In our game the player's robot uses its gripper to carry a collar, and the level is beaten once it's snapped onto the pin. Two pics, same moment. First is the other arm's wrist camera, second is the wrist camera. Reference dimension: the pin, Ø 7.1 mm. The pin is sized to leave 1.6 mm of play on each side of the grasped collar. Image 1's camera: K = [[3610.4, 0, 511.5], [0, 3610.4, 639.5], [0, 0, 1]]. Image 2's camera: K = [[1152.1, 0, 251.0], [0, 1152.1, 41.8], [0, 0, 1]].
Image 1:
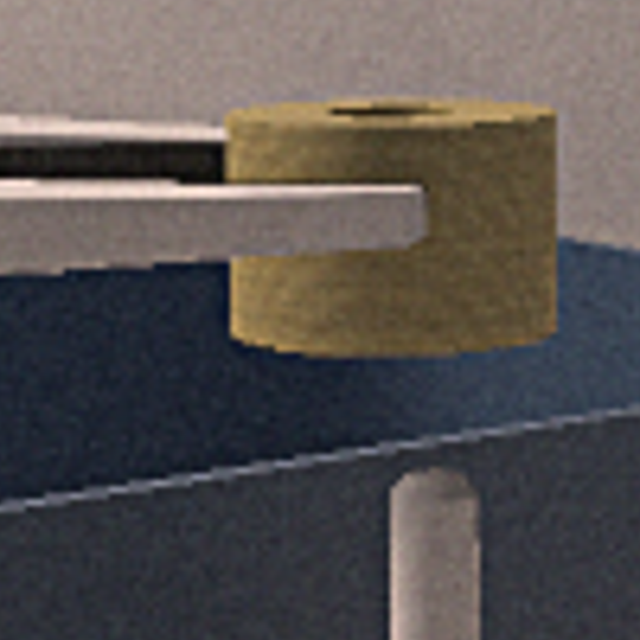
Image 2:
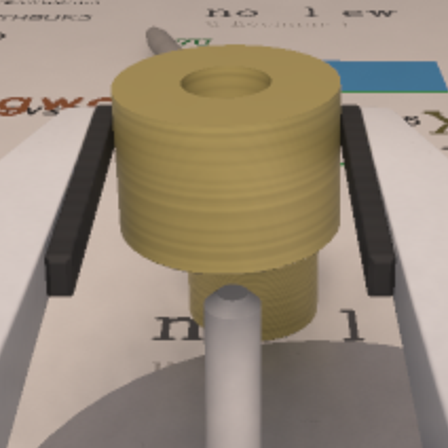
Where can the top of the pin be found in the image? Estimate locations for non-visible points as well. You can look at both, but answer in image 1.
(433, 473)

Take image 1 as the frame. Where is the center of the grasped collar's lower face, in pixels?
(394, 332)

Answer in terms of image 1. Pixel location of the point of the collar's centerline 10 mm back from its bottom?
(392, 206)

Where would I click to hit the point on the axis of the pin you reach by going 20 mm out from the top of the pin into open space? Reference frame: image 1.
(429, 223)

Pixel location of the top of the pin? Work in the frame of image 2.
(232, 292)

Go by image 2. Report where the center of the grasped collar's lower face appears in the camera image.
(230, 220)

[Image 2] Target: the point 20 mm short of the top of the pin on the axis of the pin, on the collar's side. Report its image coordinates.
(231, 142)

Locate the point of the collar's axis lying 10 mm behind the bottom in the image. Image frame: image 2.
(227, 141)

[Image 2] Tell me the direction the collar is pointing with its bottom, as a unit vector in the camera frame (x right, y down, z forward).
[0.02, 0.95, 0.32]

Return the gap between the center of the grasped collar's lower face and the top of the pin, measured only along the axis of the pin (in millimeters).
11.3 mm

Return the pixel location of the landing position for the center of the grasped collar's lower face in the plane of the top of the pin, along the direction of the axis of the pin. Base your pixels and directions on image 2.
(231, 305)

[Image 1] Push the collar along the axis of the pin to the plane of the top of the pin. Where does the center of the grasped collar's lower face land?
(396, 473)

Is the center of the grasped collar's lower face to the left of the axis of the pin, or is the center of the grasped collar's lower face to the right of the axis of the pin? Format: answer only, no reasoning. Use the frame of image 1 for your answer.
Left
